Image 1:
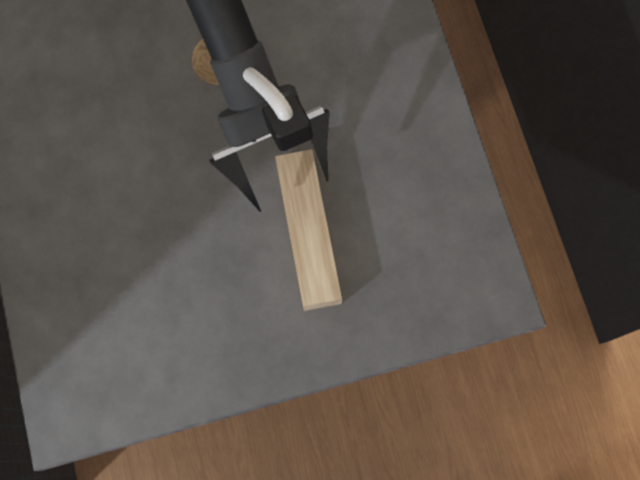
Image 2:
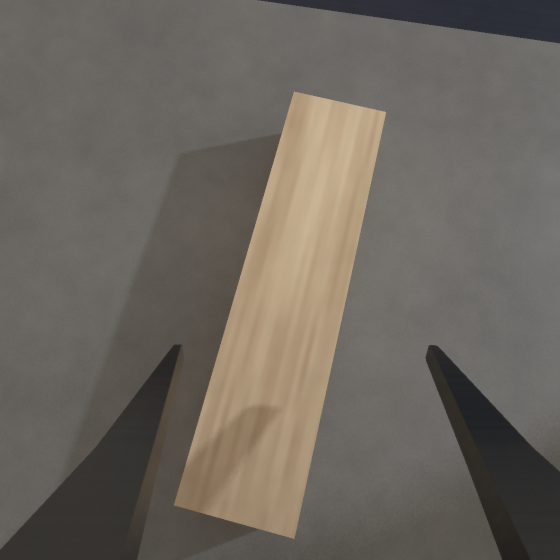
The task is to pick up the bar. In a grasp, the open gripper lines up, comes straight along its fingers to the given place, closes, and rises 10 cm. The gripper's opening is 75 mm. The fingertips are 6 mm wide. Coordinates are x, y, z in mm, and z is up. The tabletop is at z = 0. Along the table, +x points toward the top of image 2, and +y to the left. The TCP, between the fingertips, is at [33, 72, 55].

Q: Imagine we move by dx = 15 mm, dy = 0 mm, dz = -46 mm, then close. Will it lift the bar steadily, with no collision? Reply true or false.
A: true

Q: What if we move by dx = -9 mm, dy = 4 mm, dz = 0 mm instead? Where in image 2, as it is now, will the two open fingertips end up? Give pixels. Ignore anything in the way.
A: [169, 380] and [418, 380]
